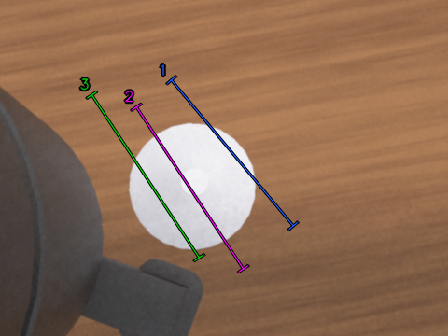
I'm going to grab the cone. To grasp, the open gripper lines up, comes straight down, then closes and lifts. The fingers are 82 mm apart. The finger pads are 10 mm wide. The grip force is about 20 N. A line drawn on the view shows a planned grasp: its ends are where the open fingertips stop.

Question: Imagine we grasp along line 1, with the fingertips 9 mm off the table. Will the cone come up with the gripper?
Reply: No.
